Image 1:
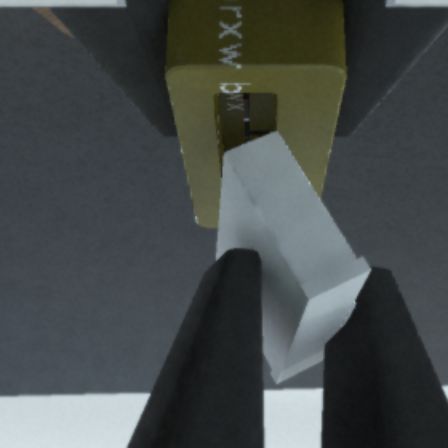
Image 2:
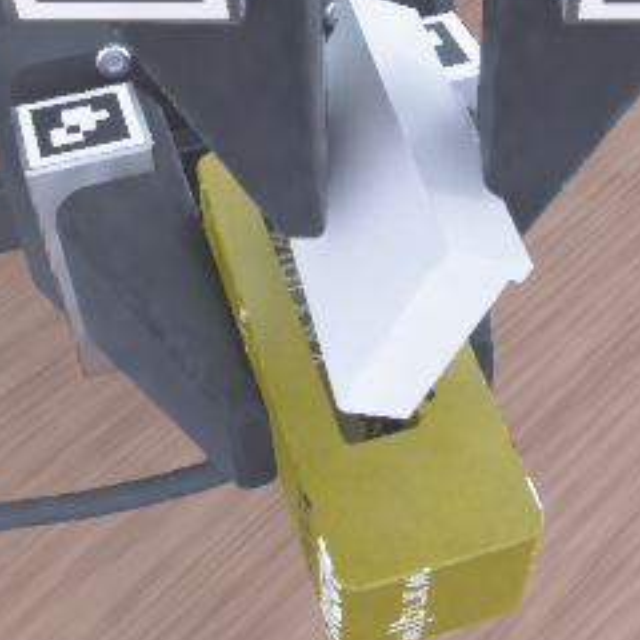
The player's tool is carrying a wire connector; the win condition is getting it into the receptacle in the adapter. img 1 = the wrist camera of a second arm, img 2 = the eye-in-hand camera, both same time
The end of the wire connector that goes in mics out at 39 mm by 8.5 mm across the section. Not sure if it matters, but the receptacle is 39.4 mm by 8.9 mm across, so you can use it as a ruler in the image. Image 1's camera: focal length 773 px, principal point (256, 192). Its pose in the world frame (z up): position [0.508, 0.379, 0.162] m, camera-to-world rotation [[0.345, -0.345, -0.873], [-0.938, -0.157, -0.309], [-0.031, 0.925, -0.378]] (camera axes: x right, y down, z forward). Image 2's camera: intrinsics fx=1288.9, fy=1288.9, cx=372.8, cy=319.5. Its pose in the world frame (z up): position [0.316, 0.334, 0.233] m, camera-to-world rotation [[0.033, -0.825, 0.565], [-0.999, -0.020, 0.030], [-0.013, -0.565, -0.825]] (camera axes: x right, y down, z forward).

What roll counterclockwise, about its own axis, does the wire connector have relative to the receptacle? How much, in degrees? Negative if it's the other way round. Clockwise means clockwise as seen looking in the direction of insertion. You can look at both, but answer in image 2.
-6
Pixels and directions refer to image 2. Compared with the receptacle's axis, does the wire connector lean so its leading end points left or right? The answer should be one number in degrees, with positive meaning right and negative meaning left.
-25
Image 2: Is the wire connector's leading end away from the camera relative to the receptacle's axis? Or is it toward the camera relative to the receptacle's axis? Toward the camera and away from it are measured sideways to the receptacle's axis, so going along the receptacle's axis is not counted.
Toward
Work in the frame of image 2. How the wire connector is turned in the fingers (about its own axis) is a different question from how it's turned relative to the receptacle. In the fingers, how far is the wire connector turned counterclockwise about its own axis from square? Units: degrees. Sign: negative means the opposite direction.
17
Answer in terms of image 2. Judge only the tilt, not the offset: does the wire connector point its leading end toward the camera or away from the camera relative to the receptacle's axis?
Toward
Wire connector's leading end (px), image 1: (242, 205)
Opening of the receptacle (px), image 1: (247, 154)
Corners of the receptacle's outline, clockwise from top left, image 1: (212, 93), (278, 93), (272, 199), (223, 199)
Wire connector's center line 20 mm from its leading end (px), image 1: (304, 313)
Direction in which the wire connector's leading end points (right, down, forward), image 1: [-0.47, -0.80, 0.39]
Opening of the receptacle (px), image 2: (330, 295)
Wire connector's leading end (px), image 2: (332, 279)
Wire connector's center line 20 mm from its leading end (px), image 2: (414, 144)
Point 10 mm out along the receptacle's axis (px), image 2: (330, 242)
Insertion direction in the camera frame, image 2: [-0.02, 0.57, 0.82]
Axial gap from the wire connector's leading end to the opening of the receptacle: 7.4 mm
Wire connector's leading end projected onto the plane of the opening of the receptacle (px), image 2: (332, 317)
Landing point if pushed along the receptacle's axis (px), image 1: (242, 162)
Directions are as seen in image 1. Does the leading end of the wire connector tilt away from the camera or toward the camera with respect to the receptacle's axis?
Away
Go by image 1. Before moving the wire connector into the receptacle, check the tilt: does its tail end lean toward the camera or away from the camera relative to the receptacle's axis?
Toward
